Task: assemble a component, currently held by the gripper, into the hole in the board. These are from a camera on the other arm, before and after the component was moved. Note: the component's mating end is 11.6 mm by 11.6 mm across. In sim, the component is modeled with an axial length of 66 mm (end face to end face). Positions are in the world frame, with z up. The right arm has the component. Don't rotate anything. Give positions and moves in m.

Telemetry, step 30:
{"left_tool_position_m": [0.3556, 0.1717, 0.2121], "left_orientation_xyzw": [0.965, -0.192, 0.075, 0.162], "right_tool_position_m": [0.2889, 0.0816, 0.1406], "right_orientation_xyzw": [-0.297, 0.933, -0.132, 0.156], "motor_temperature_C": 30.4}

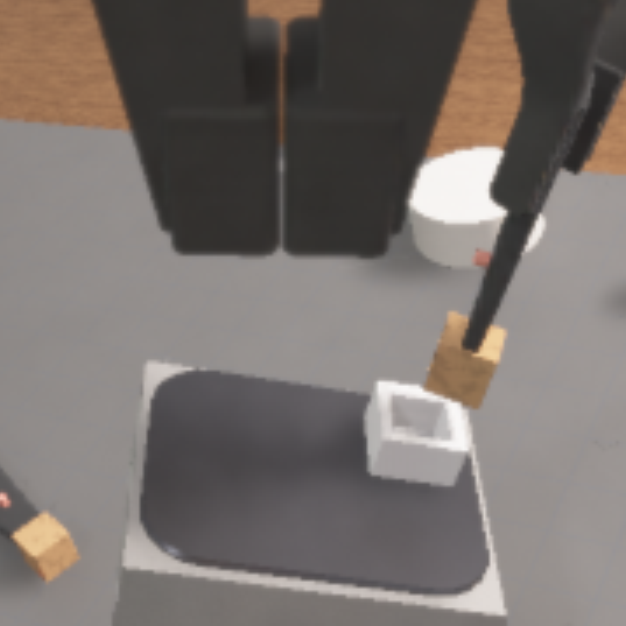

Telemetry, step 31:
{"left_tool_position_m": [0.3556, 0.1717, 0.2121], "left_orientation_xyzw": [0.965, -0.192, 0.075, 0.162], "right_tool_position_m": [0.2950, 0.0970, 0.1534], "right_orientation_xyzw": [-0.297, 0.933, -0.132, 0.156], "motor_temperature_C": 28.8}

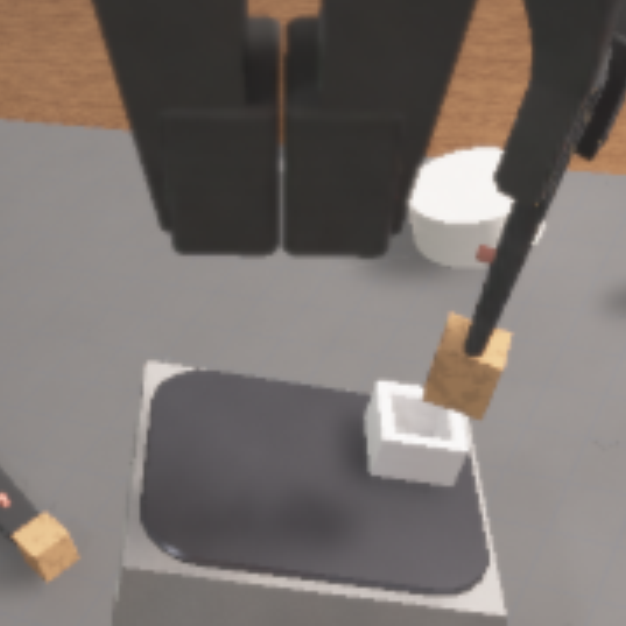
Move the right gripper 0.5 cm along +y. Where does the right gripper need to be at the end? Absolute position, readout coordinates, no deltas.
[0.2950, 0.1020, 0.1534]
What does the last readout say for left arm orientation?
[0.965, -0.192, 0.075, 0.162]
